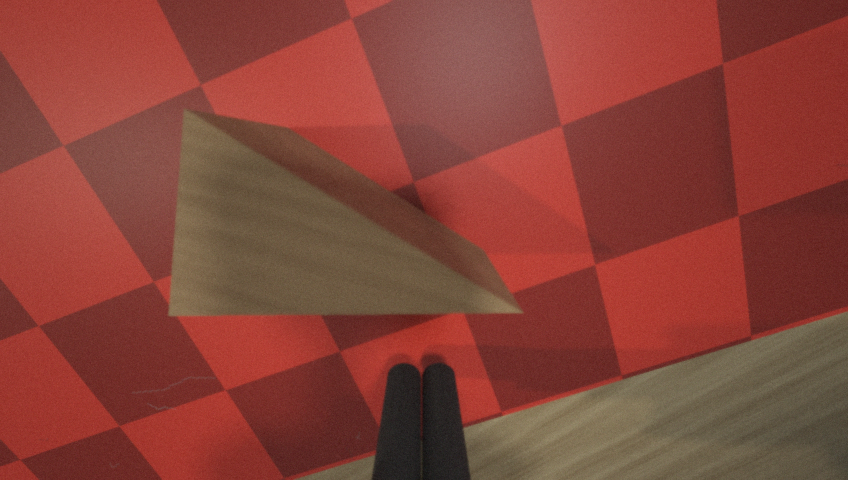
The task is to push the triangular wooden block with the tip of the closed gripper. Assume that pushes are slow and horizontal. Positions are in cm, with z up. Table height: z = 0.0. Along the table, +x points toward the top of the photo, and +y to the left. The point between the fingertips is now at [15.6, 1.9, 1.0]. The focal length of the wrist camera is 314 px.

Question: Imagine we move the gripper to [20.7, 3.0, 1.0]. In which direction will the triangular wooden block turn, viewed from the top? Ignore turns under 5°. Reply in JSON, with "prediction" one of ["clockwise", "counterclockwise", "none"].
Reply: {"prediction": "counterclockwise"}
